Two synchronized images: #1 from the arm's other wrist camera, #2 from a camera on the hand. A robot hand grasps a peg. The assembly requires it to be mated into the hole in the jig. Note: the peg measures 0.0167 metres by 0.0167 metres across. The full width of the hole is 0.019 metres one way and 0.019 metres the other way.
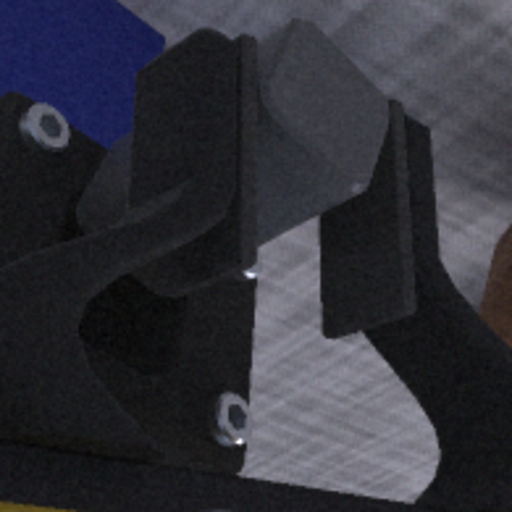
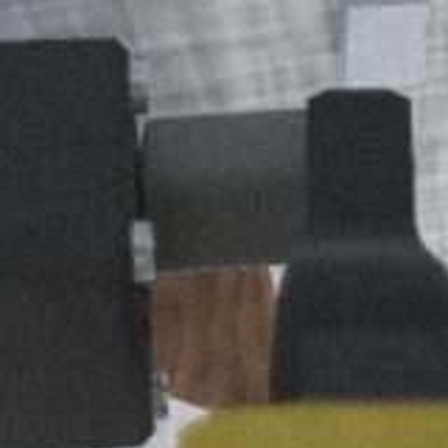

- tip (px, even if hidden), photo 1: [140, 217]
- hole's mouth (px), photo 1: [123, 283]
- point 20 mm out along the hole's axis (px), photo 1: [243, 221]
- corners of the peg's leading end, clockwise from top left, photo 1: [119, 139], [203, 215], [162, 299], [71, 220]
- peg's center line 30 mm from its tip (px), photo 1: [304, 117]
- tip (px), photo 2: [149, 195]
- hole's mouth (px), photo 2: [142, 253]
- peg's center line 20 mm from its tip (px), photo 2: [299, 185]
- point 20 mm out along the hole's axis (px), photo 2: [299, 243]
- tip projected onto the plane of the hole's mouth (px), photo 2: [140, 196]
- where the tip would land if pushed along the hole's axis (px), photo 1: [135, 220]
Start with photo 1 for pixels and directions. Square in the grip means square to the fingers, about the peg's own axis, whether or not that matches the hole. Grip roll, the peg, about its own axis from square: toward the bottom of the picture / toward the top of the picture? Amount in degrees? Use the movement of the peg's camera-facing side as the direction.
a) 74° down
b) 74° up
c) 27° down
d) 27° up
d
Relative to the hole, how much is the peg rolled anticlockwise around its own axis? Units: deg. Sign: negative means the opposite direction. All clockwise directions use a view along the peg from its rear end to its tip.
-16
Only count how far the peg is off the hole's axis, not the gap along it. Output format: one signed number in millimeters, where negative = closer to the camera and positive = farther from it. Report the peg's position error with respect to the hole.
7.2
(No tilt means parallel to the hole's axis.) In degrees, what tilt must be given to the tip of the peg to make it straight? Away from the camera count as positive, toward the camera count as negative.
-5°
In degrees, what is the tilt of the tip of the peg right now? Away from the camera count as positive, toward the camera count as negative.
+5°
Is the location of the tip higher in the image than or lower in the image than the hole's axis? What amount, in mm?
higher, 6.1 mm
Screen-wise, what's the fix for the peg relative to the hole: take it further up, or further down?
Take it further down on the screen.
